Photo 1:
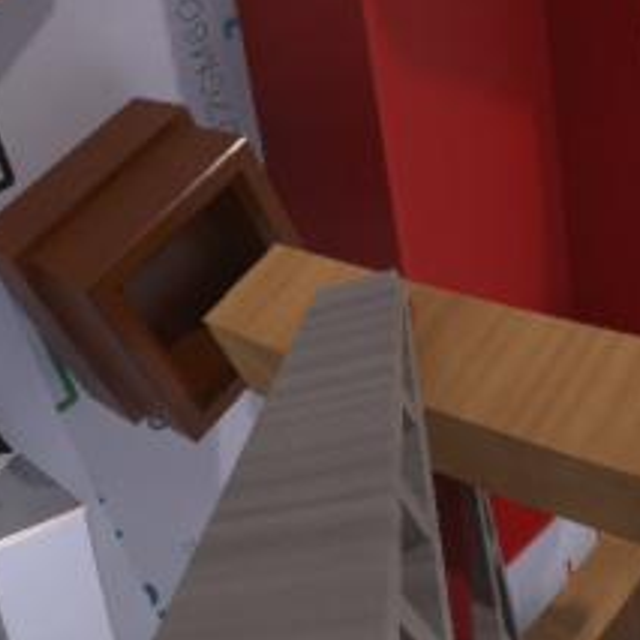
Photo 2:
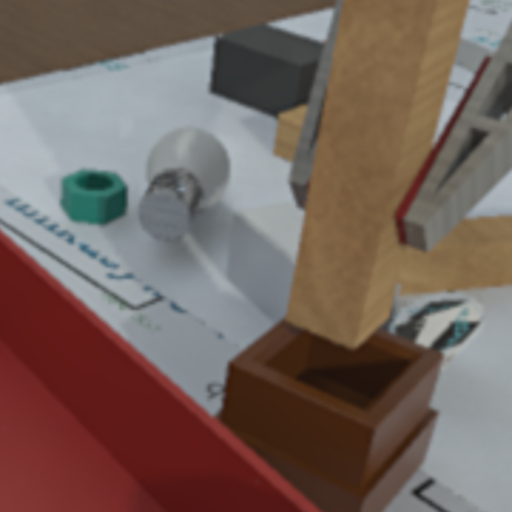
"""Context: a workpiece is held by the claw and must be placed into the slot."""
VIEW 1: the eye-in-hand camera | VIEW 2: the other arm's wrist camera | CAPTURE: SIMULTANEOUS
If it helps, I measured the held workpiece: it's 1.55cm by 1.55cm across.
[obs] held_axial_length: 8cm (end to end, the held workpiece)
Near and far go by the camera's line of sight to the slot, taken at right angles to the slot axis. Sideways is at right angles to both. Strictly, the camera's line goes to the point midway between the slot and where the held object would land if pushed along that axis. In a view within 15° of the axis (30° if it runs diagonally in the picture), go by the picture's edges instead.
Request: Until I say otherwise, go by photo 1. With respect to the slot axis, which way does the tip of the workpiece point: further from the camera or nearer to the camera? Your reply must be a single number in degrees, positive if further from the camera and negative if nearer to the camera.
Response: 0

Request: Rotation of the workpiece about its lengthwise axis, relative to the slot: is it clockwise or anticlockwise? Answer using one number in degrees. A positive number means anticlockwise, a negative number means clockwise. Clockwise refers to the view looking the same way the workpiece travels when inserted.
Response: 0

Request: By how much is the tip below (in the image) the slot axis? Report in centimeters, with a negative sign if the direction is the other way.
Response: 0.11

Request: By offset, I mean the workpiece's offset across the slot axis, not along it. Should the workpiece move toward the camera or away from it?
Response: toward

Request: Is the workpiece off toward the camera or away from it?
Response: away
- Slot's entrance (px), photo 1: [220, 294]
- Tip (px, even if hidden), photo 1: [260, 317]
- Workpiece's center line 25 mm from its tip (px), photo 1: [393, 365]
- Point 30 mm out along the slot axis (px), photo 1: [372, 349]
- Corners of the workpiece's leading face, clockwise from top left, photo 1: [271, 250], [310, 316], [250, 383], [205, 317]
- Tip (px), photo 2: [336, 322]
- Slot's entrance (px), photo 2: [338, 356]
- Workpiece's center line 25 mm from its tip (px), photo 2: [361, 210]
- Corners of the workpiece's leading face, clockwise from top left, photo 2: [290, 323], [322, 297], [382, 320], [351, 349]
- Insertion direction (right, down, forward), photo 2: [-0.04, 0.80, 0.60]
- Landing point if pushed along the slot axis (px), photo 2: [329, 353]
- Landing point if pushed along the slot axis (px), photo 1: [226, 304]

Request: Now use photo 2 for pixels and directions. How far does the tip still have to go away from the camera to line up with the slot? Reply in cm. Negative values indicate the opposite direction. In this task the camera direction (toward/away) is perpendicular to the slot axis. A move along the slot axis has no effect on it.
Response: -0.08

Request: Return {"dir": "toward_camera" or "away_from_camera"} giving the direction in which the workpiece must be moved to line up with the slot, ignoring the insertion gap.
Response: {"dir": "toward_camera"}
